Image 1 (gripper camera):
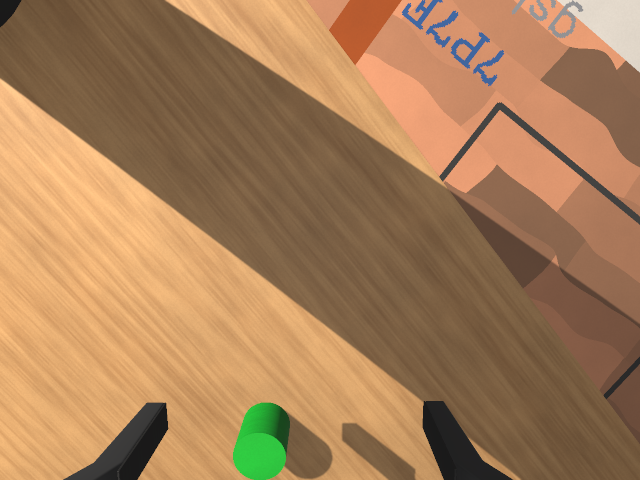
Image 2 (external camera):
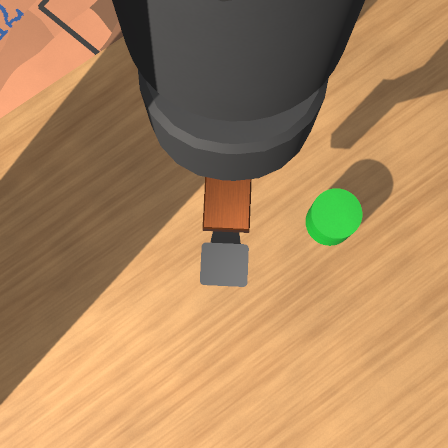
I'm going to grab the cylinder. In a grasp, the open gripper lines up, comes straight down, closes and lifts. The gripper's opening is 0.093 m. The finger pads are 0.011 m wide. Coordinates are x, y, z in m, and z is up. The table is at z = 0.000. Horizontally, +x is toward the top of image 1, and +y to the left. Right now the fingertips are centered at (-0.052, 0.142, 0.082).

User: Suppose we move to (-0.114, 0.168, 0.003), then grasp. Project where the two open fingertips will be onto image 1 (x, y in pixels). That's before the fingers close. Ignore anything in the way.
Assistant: (182, 429) and (339, 428)

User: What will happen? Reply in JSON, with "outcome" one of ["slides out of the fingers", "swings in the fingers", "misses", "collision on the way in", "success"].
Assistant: {"outcome": "success"}

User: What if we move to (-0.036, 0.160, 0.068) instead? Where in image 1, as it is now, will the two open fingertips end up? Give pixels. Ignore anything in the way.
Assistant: (133, 356) and (370, 354)

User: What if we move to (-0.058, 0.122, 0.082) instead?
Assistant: (223, 429) and (477, 427)

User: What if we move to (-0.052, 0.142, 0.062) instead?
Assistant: (186, 386) and (410, 384)
